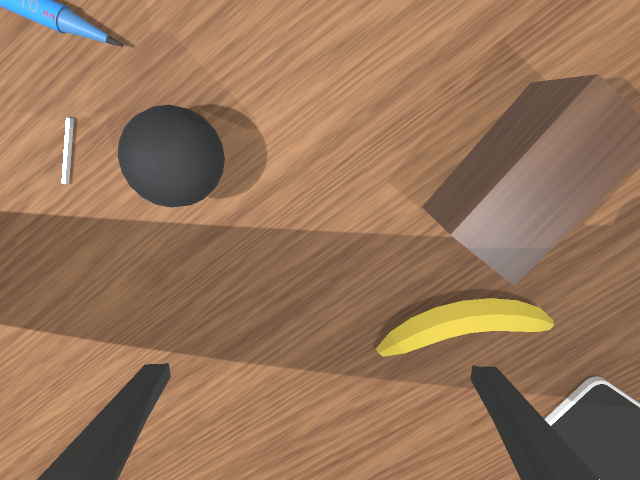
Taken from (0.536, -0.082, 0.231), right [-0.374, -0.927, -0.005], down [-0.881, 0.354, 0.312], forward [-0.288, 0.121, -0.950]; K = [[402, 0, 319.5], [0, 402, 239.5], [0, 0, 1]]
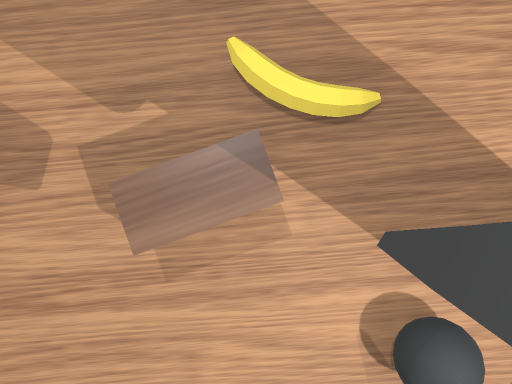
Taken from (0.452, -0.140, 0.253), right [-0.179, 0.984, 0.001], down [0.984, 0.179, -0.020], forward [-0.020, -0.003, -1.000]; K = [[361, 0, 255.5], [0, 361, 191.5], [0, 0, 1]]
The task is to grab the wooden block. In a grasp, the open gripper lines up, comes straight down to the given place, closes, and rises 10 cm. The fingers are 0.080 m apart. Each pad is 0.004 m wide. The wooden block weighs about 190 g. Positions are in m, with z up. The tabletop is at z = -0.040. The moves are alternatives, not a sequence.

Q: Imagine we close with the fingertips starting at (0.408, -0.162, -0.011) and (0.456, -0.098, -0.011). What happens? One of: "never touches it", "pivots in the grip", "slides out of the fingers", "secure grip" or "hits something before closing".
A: slides out of the fingers

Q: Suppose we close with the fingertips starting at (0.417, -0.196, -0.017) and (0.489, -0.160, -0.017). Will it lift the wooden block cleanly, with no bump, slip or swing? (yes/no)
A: yes

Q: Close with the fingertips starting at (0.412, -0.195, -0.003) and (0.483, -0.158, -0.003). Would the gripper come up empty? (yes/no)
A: no

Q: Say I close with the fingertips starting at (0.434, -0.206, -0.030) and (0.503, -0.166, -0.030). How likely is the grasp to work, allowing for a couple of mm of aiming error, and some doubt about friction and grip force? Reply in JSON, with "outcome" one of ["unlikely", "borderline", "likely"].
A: {"outcome": "likely"}

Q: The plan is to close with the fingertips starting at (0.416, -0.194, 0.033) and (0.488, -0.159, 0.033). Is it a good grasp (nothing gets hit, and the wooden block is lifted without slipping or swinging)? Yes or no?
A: No

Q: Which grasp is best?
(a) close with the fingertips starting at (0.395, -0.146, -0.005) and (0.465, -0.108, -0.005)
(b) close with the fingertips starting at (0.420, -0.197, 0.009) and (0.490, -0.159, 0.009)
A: (b)

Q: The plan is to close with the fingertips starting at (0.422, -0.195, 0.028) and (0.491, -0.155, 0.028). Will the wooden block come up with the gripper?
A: No.

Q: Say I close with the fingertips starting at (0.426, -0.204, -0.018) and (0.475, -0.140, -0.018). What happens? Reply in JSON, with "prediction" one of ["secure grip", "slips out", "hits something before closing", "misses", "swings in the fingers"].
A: {"prediction": "secure grip"}

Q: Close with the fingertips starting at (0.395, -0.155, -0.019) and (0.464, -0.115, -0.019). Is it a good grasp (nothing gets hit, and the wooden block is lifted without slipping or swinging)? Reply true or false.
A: true
